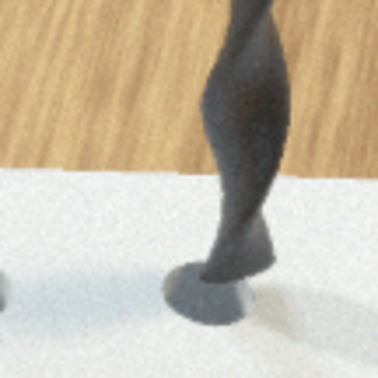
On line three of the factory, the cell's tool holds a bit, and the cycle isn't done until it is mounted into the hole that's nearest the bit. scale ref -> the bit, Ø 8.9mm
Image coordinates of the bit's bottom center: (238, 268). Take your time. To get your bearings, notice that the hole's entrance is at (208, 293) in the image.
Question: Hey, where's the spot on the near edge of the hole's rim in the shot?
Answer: (201, 324)

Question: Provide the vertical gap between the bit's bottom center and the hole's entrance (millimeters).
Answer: 2.4 mm

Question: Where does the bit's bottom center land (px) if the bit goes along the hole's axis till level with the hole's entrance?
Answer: (234, 286)

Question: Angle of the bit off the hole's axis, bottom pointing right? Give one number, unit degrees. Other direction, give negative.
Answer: 8

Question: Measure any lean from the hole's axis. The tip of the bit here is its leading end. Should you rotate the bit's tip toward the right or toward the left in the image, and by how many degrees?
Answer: Toward the left, 8°

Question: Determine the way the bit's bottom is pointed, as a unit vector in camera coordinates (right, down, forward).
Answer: [-0.03, 0.93, 0.36]

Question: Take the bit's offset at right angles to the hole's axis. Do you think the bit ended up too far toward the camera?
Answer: No

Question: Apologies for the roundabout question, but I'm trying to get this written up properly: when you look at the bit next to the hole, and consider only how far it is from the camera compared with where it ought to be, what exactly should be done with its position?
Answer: Move it closer to the camera

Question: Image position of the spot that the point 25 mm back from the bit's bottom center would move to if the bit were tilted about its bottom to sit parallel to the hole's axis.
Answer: (278, 70)

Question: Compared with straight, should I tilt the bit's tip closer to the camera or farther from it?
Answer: Farther from the camera.

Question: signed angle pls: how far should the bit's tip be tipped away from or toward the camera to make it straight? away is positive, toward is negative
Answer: +7°

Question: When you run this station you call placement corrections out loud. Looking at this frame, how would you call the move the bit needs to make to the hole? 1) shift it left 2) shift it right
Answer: 1
